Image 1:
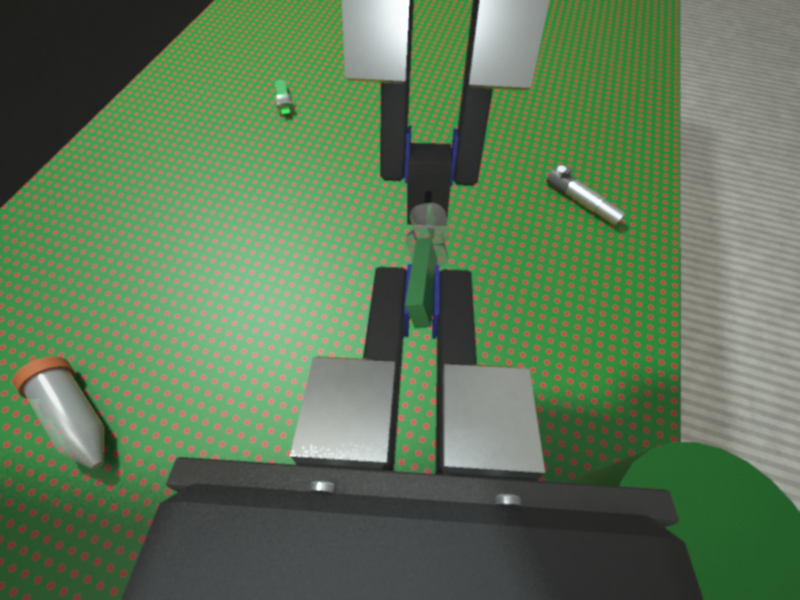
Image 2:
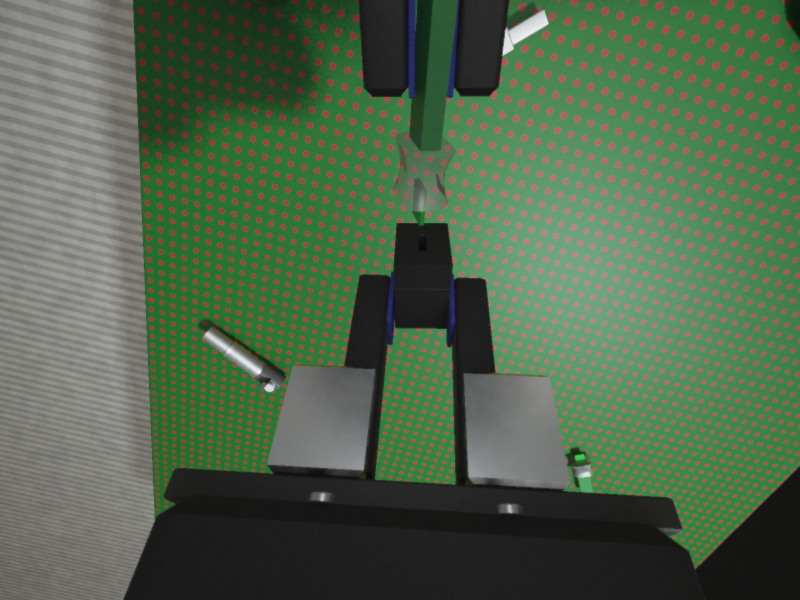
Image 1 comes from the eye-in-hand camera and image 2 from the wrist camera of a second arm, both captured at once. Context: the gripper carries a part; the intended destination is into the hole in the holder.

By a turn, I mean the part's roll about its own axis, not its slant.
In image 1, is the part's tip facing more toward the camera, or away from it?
Away
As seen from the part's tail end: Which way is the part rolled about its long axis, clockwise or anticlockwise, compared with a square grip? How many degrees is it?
Anticlockwise, 16°
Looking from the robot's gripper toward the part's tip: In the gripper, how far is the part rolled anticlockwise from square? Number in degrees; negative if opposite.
+16
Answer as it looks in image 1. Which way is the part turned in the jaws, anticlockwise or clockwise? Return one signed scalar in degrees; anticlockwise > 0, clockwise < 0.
+16
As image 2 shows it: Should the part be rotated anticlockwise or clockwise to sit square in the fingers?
Clockwise
